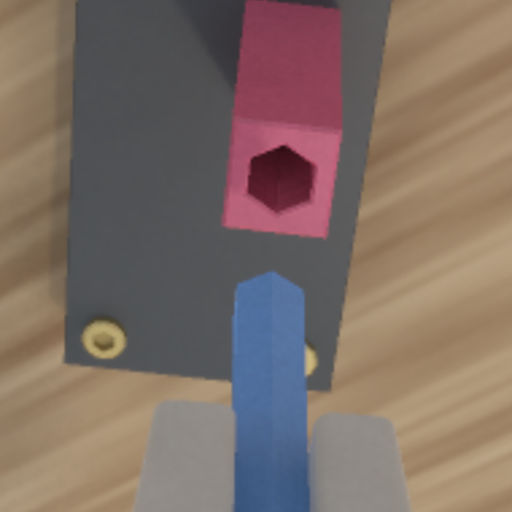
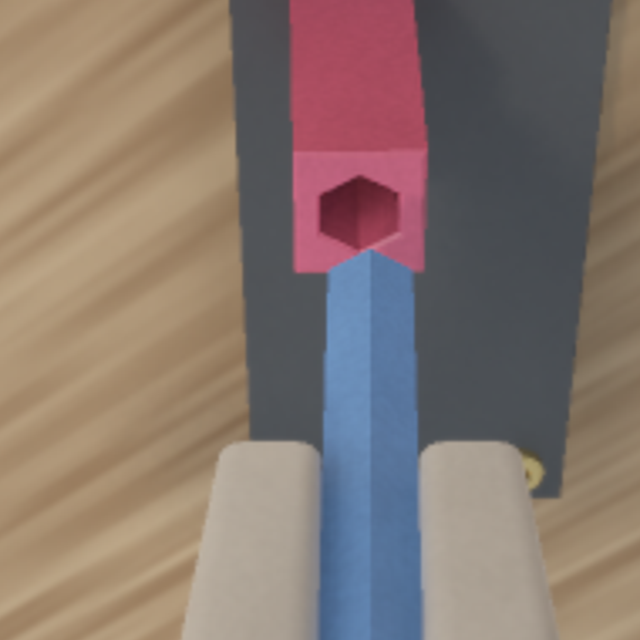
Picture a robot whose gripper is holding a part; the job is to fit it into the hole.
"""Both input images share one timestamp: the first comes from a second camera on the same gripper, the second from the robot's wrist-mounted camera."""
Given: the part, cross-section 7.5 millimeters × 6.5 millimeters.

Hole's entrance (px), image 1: [280, 180]
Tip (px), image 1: [268, 301]
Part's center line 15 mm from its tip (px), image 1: [268, 395]
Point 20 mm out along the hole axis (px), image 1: [275, 275]
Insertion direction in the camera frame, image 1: [0.03, -0.62, 0.79]
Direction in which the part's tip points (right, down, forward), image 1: [0.00, -0.67, 0.74]
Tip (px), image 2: [370, 288]
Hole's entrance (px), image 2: [360, 215]
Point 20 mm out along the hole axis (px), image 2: [368, 367]
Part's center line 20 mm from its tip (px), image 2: [370, 447]
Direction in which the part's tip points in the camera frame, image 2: [0.00, -0.67, 0.74]
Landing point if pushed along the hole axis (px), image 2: [363, 166]
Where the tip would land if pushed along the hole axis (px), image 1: [273, 223]

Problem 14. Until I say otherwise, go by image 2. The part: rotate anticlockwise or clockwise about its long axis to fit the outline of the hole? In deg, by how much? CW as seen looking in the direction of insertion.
0°

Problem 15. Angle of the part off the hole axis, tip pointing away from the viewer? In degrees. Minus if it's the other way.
4

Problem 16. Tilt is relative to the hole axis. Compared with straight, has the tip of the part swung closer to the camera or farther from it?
farther

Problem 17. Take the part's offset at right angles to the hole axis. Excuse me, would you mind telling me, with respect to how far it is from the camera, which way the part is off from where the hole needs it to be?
Too near the camera

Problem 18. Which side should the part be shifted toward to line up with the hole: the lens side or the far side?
the far side

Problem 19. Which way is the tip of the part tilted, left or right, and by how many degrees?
Right, 2 degrees

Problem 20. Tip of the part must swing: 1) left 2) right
1
